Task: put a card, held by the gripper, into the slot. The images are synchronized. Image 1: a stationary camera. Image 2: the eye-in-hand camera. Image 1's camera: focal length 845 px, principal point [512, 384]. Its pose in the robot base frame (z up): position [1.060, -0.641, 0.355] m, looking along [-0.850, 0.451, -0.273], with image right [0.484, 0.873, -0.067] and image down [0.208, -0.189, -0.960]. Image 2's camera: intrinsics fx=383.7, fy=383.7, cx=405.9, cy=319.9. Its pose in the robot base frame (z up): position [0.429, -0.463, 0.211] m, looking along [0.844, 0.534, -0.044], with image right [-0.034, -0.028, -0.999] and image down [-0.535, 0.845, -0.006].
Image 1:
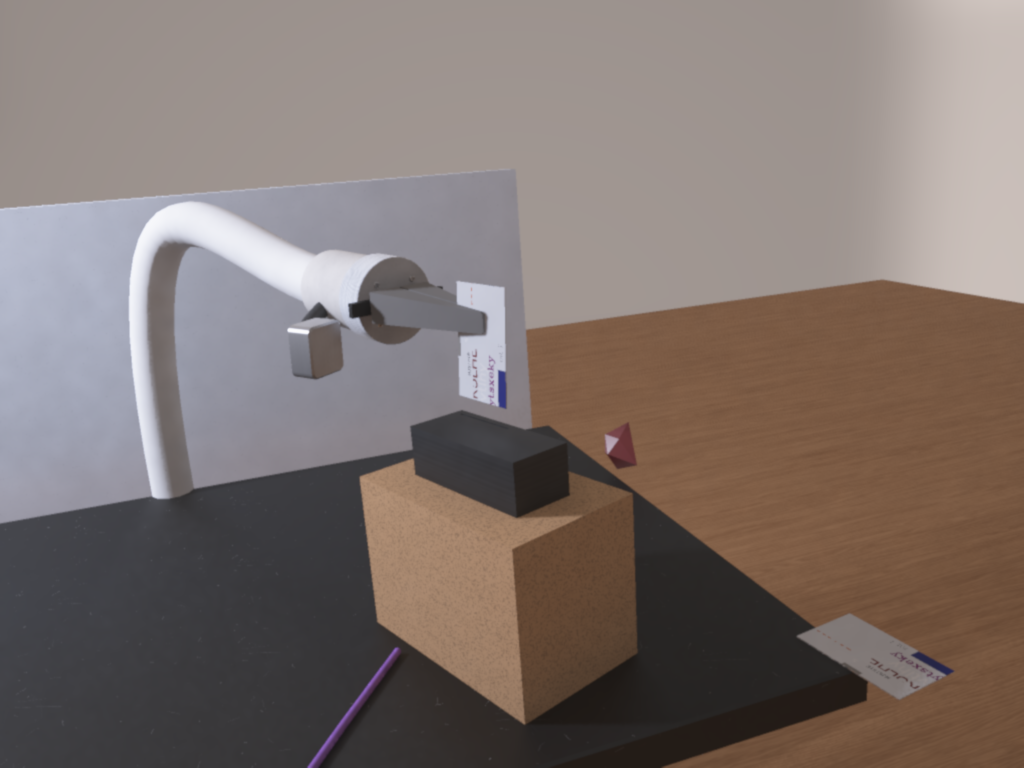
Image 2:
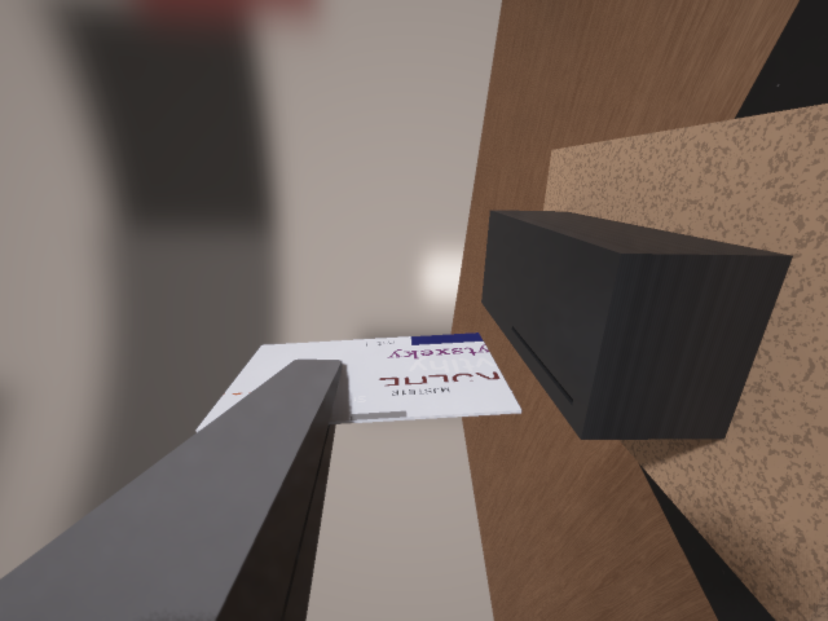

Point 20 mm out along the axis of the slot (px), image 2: [477, 357]
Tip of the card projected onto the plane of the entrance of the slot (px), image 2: [537, 364]
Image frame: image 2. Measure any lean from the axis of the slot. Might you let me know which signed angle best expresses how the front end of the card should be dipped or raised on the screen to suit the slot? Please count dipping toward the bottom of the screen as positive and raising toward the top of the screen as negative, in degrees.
+3°
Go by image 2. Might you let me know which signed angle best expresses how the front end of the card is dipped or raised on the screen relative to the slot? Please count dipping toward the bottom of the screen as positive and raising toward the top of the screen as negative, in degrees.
-3°
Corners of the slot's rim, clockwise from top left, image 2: [512, 326], [572, 398], [571, 404], [512, 330]
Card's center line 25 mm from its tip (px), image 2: [421, 369]
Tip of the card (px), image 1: [482, 401]
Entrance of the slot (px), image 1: [483, 420]
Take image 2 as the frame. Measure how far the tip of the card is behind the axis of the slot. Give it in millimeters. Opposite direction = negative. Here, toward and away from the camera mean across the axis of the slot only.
-0.8
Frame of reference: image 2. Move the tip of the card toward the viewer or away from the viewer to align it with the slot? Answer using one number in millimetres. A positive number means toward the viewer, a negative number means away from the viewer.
-0.8
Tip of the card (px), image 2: [496, 364]
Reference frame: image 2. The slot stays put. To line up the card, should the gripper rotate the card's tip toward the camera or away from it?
Rotate the tip 2° away from the camera.
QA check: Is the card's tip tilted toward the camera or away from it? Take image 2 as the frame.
The tip is tilted 2° toward the camera.
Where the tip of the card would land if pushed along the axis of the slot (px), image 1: [484, 419]
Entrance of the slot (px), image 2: [536, 357]
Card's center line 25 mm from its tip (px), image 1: [481, 368]
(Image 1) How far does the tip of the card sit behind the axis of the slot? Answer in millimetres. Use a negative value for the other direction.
2.5
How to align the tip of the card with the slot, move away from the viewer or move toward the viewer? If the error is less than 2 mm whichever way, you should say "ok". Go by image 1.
Toward
